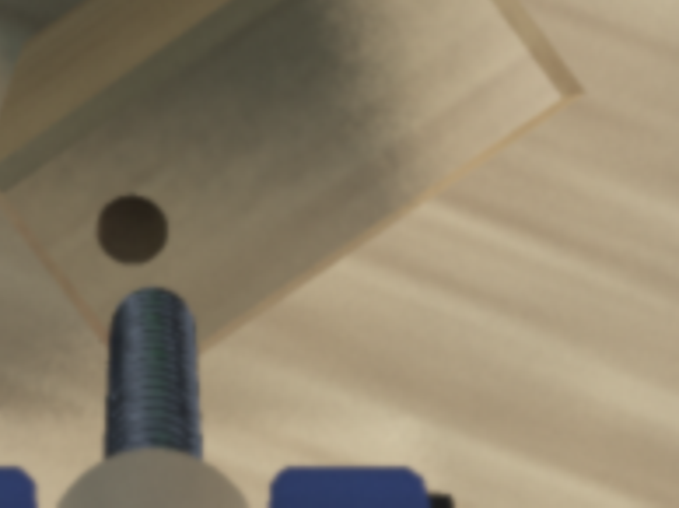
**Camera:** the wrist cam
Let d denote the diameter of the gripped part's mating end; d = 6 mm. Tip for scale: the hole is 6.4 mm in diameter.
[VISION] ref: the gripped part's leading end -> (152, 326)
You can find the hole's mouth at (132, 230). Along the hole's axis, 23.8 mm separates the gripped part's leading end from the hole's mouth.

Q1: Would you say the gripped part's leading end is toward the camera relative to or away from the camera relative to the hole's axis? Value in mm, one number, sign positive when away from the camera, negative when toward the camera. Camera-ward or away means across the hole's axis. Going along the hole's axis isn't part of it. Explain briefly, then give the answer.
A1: Tip at (152, 326), hole at (132, 230)
Gap along the axis ≈ 23.8 mm
Pushed straight in, it lands at (161, 159)
Its miss has a component of 73.1 px toward the camera
Scale that way ≈ 10.93 px/mm
Offset = 73.1 / 10.93 = 6.7 mm
=> -6.7
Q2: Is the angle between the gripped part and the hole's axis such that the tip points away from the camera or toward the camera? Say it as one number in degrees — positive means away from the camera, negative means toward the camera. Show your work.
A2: Tip at (152, 326)
10 mm back along its center line: (152, 420)
If it were straight, that would be at (147, 427)
The difference has a component of 7.0 px toward the camera
At about 15.66 px/mm, that's 7.0 / 15.66 = 0.4 mm
Its tail end leans asin(0.4 / 10) = 2° that way, so its tip points away from the camera
=> +2
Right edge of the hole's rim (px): (168, 233)
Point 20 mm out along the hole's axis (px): (119, 379)
